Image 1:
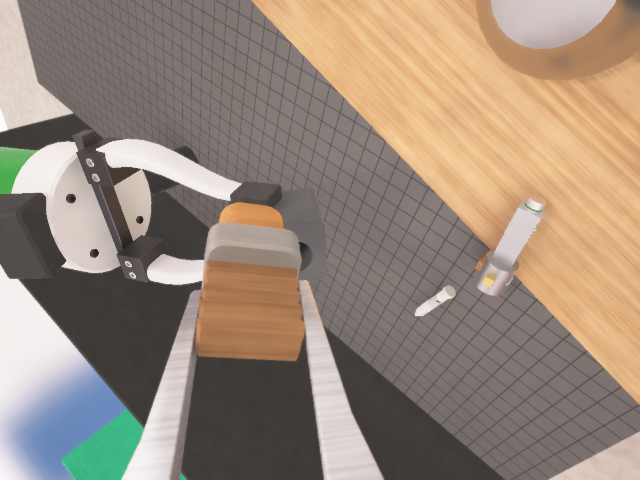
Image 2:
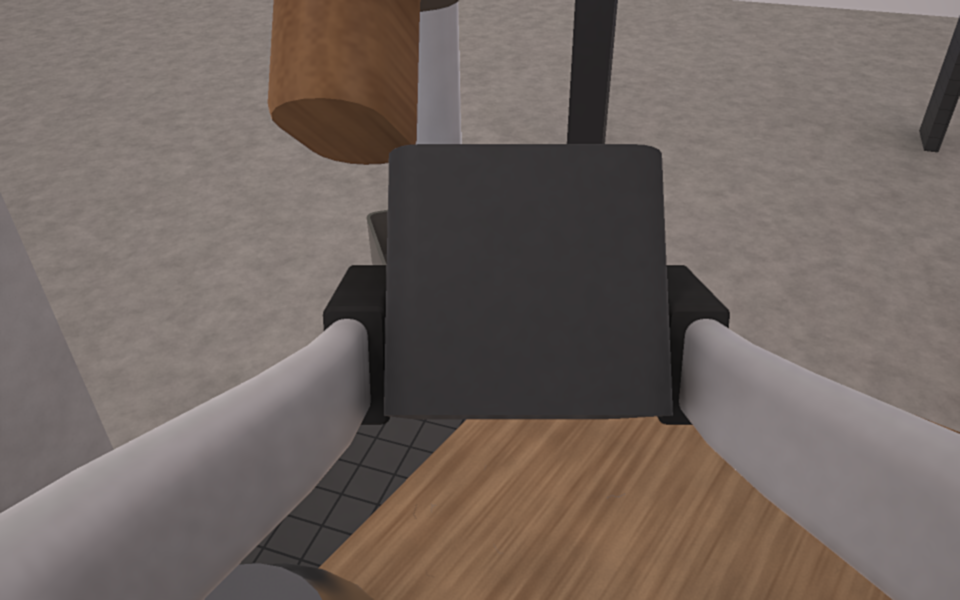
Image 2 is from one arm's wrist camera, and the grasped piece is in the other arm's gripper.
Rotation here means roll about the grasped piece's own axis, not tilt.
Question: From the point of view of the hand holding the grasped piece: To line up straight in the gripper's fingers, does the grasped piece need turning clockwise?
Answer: No
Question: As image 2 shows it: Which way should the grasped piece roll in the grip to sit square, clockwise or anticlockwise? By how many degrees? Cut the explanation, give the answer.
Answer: Clockwise, 13 degrees
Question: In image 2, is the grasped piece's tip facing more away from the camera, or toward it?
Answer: Toward
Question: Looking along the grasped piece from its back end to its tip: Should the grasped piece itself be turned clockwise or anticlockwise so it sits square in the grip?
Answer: Anticlockwise
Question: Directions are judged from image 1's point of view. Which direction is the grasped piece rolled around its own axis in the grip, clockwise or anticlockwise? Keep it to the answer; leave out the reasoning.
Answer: Clockwise
